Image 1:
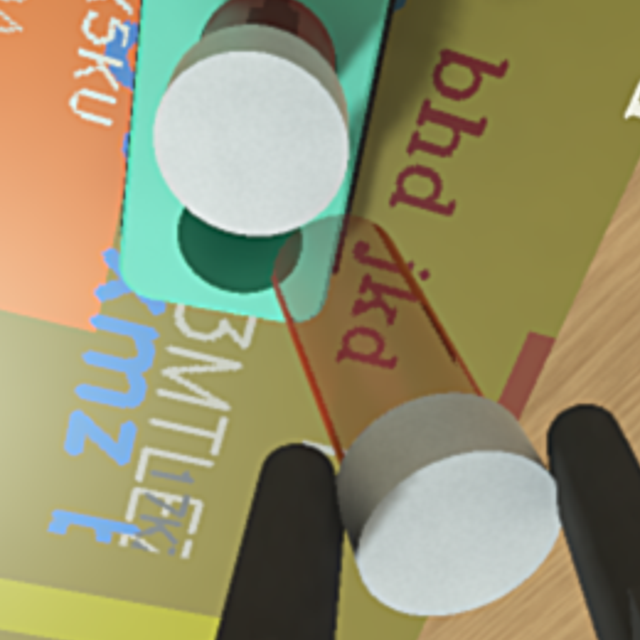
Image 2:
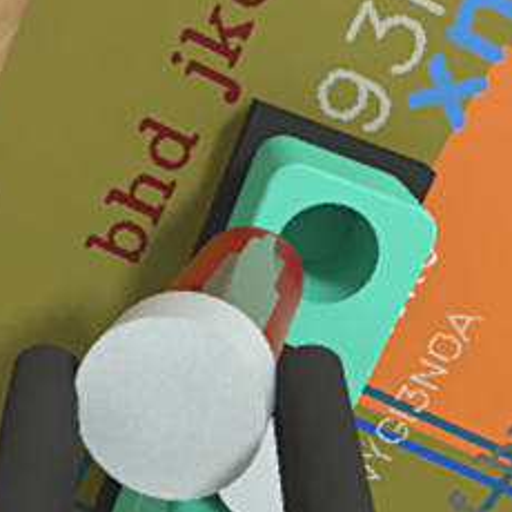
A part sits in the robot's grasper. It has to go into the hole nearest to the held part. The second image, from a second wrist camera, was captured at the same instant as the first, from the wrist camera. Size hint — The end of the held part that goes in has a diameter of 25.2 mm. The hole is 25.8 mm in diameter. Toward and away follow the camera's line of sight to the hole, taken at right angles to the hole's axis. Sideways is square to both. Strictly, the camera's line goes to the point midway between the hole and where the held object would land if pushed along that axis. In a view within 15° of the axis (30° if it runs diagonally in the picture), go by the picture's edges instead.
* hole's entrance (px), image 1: (240, 239)
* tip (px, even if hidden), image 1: (336, 271)
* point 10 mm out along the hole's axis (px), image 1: (236, 261)
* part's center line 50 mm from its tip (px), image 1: (406, 420)
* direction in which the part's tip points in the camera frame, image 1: [-0.32, -0.57, 0.75]
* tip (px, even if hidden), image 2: (248, 279)
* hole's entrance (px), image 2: (326, 254)
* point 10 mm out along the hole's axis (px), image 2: (332, 267)
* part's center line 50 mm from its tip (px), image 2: (204, 351)
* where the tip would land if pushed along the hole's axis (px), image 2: (243, 253)
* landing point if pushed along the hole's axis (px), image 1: (336, 227)

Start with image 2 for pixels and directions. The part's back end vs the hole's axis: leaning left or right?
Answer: left

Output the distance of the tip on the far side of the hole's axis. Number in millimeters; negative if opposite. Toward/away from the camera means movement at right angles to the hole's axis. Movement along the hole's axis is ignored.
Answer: -7.1

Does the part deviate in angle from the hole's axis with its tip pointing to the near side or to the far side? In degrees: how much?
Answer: far side, 7.6°
